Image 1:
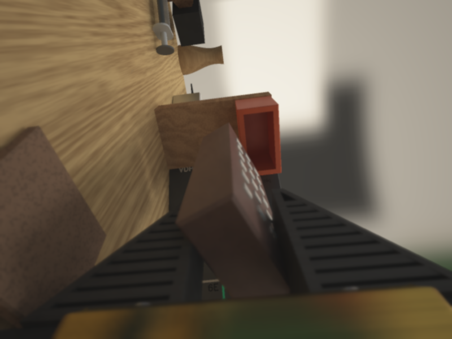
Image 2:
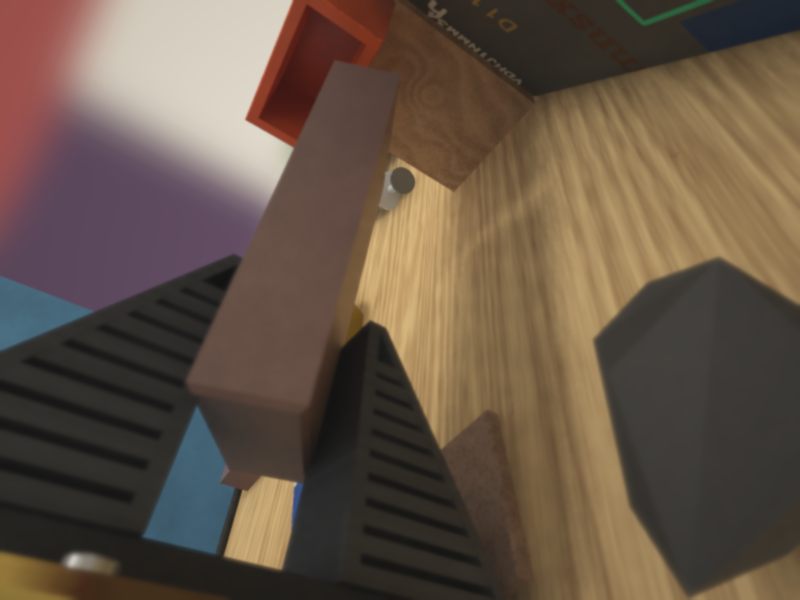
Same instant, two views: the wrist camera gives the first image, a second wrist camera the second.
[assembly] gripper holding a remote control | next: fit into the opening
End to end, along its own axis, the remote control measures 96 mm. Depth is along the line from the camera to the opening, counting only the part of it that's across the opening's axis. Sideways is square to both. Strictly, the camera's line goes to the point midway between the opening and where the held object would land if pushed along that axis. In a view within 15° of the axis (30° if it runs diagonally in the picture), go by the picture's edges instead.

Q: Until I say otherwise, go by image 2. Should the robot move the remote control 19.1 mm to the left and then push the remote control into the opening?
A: No. Tilt the remote control's back end 4° toward the viewer, pivoting on its tip. Twist it 23° clockwise, as seen from its back end. Then make that move, and guide it straight in.
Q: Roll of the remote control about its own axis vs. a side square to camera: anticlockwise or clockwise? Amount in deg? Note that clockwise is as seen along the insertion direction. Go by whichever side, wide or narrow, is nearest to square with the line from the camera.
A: anticlockwise, 11°
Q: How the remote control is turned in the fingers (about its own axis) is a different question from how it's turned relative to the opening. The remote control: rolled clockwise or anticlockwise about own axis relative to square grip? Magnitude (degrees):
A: anticlockwise, 25°
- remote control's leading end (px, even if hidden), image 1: (232, 156)
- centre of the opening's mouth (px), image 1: (260, 143)
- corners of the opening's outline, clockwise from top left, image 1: (243, 114), (273, 111), (276, 169), (248, 172)
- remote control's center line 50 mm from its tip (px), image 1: (234, 191)
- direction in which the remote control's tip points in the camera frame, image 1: [0.00, -0.35, 0.94]
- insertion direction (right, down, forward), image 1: [-0.01, -0.41, 0.91]
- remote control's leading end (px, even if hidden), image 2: (362, 129)
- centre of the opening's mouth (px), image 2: (308, 84)
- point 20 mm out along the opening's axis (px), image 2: (291, 118)
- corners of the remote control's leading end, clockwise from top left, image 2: (339, 63), (396, 75), (381, 183), (334, 173)
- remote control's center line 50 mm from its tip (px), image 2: (322, 252)
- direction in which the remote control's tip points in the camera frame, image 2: [0.14, -0.79, 0.60]
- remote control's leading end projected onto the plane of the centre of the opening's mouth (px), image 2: (367, 112)
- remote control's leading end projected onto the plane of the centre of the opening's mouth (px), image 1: (231, 150)
